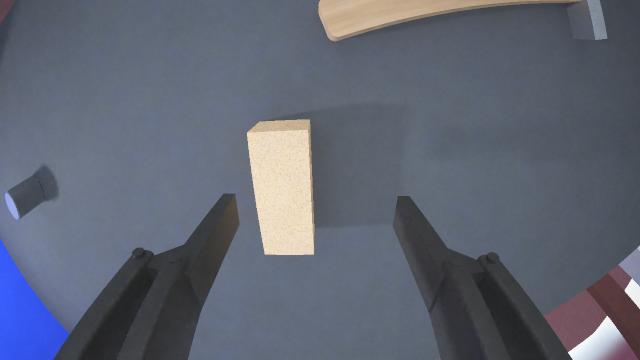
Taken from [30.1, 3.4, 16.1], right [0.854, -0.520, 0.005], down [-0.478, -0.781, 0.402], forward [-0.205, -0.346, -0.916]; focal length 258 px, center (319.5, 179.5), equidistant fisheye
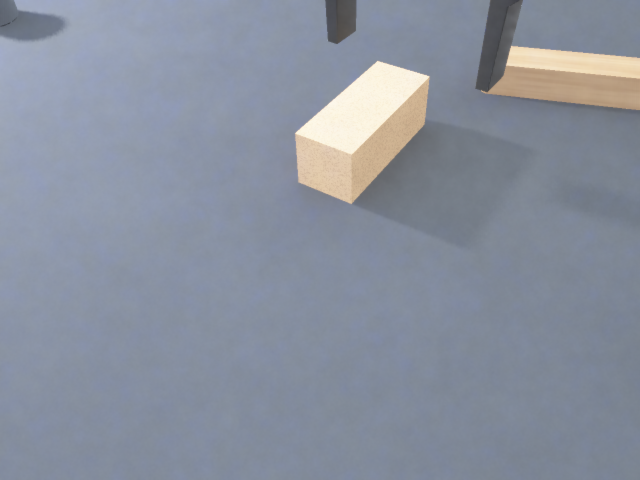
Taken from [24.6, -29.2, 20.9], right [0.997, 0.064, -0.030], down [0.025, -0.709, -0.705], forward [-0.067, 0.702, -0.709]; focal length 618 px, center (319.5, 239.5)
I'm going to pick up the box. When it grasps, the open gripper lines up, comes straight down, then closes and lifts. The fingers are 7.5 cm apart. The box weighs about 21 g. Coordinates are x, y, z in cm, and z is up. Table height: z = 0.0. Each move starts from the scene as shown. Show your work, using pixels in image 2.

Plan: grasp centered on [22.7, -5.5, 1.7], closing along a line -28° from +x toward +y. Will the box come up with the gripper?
Open fingertips: [261, 148] and [391, 197]
Their height above the table: 1.7 cm
Way in: clear.
The fingers overlap it by 1.4 cm from their tips.
Width at the pads: 3.1 cm
Once gripped, the pads press on it head-on.
Weight: about 21 g
Center of mass: [365, 128], 4.0 cm horizontally from the middle of where it's gripped
The pads can hold that.
Answer: Yes

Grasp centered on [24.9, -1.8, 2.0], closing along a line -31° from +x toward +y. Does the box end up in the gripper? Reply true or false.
Open fingertips: [310, 103] and [432, 147]
Their height above the table: 2.0 cm
Way in: clear.
The fingers overlap it by 1.1 cm from their tips.
Width at the pads: 3.1 cm
Once gripped, the pads press on it head-on.
Weight: about 21 g
Center of mass: [365, 128], 0.2 cm horizontally from the middle of where it's gripped
The pads can hold that.
Answer: true

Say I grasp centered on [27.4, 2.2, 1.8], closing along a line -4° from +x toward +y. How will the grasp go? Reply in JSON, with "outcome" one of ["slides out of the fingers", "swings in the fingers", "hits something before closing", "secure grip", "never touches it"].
Open fingertips: [347, 84] and [479, 90]
Their height above the table: 1.8 cm
Way in: clear.
The fingers overlap it by 1.3 cm from their tips.
They meet a corner or a slope.
That's too steep for friction to hold.
Answer: {"outcome": "slides out of the fingers"}
